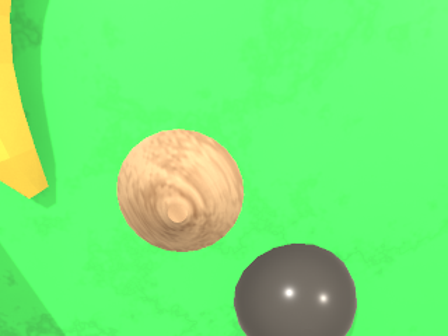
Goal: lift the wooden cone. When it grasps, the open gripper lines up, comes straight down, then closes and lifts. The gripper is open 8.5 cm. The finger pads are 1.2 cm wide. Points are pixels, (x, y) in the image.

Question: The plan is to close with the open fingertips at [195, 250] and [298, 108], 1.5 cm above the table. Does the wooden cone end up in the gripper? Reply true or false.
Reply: false
